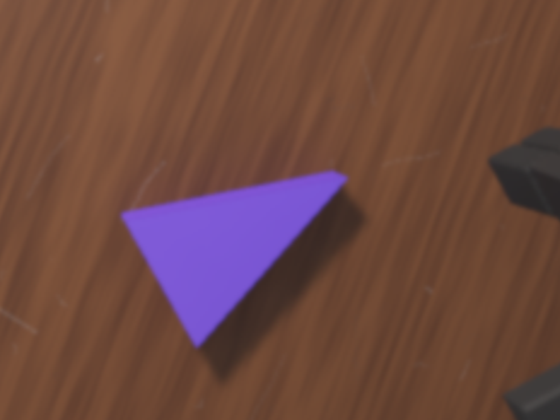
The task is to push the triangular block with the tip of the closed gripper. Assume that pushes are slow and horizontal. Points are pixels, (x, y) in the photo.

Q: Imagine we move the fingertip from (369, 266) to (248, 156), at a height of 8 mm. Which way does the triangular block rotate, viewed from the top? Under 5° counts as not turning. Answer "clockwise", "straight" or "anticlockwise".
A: anticlockwise
